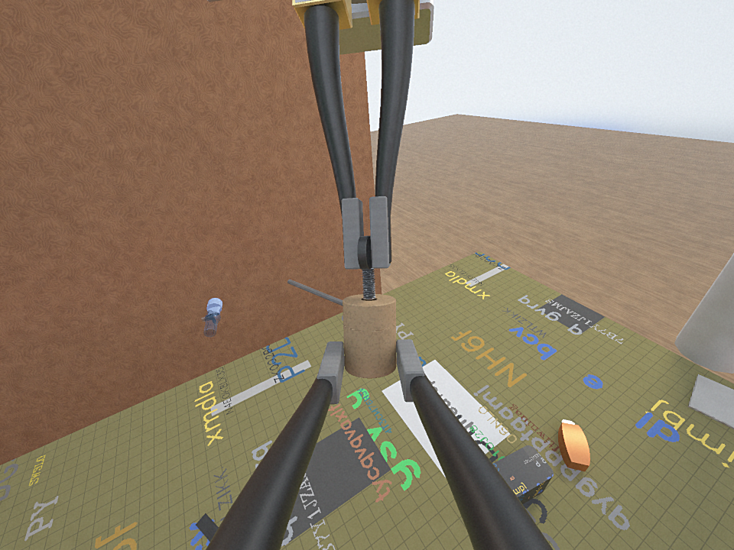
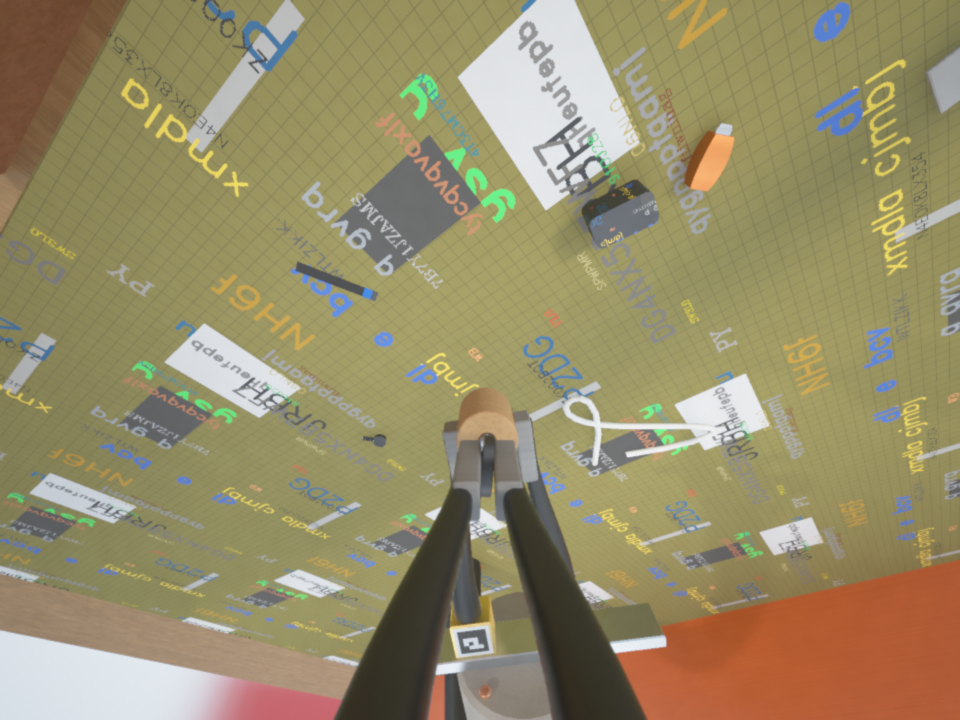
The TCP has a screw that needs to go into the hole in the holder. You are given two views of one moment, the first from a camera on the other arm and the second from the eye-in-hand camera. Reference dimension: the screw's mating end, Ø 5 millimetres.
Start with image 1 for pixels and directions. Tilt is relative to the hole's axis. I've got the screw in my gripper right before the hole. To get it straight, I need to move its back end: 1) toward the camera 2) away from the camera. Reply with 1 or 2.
1
